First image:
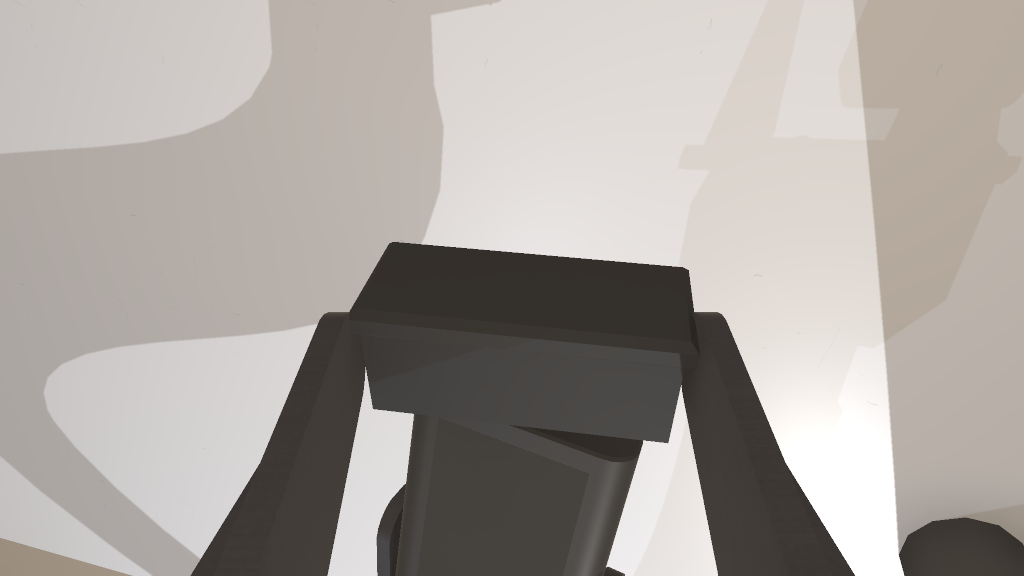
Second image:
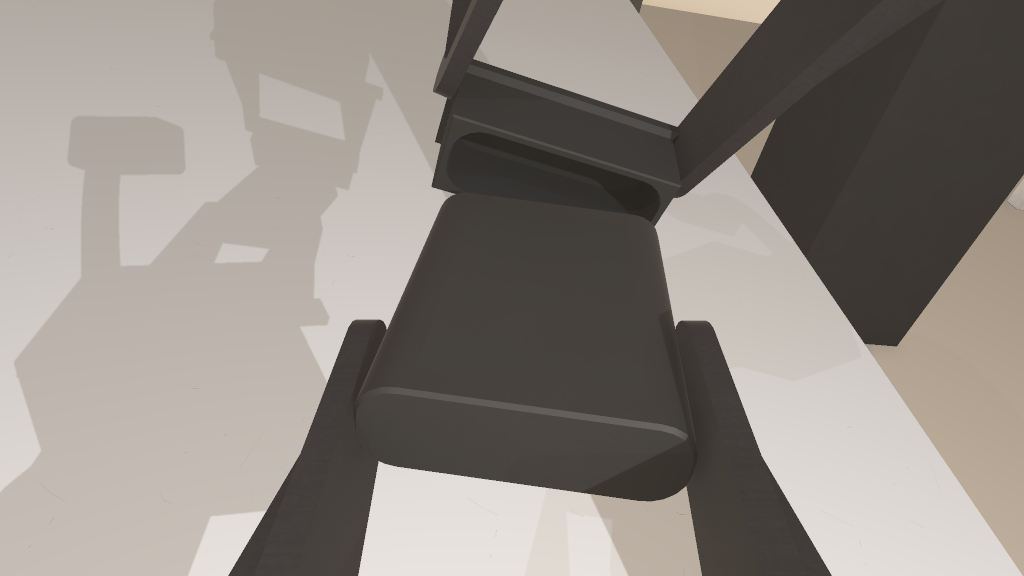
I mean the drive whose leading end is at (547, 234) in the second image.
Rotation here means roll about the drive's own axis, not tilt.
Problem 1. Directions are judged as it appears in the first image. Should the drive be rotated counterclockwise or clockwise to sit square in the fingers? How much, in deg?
clockwise, 6°
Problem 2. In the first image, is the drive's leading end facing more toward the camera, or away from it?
toward
